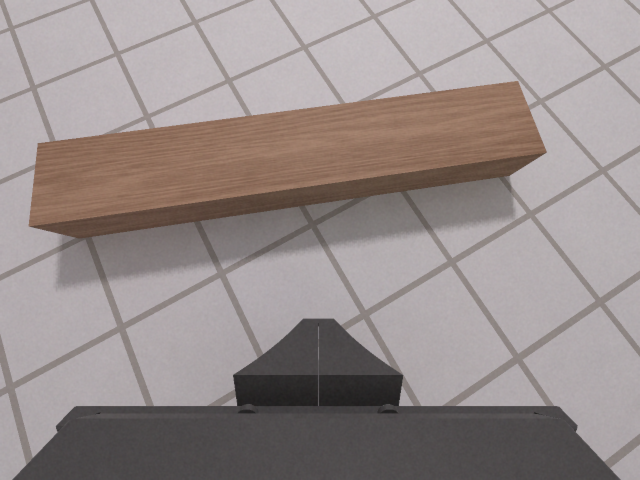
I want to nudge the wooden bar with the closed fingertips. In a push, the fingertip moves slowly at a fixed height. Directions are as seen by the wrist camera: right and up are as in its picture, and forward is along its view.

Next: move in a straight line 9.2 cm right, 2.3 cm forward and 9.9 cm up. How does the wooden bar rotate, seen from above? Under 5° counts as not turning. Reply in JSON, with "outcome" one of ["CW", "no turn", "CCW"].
{"outcome": "CCW"}
